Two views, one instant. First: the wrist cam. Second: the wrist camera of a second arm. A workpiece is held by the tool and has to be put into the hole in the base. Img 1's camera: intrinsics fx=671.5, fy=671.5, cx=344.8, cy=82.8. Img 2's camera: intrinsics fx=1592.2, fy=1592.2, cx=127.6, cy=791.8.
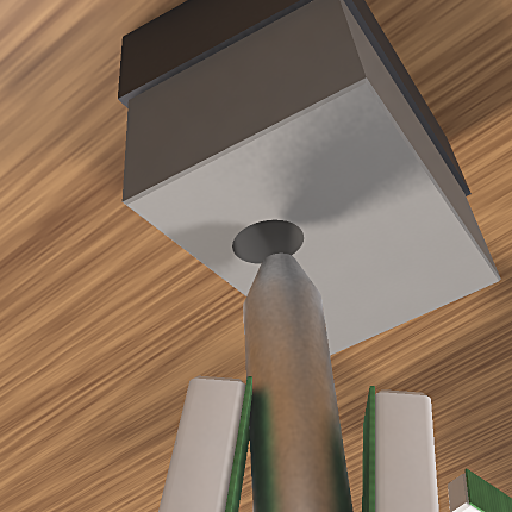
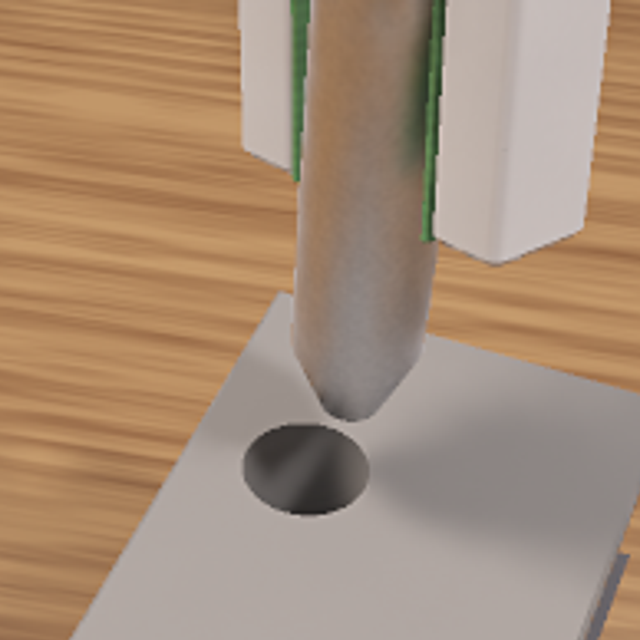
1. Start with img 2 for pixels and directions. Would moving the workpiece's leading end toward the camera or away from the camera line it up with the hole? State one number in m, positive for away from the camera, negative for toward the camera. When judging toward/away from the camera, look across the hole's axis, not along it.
-0.0024
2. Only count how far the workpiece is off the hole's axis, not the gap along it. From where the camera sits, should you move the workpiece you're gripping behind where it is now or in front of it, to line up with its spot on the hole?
In front
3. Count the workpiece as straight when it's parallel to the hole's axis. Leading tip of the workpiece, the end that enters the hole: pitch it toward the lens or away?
Away
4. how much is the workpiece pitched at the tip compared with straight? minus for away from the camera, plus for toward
+1.7°
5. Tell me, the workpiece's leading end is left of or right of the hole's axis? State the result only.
right
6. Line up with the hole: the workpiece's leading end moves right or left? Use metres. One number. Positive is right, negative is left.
-0.0039
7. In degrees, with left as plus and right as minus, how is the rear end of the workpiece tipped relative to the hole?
+1.5°
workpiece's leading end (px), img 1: x=278, y=263
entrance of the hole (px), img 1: x=268, y=242
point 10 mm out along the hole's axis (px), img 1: x=274, y=287
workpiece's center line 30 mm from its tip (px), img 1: x=295, y=436
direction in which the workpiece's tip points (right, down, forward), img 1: [-0.16, -0.65, 0.74]
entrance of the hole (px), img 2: x=305, y=468
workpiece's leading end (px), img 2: x=350, y=401
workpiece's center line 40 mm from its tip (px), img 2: x=388, y=36
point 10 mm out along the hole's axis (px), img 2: x=313, y=399
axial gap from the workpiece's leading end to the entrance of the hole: 0.0081 m
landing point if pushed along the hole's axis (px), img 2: x=343, y=456
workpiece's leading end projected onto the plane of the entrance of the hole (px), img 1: x=273, y=227
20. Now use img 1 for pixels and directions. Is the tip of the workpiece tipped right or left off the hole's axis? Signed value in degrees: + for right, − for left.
2.2
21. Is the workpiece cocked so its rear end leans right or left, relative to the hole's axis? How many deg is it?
left, 2.2°
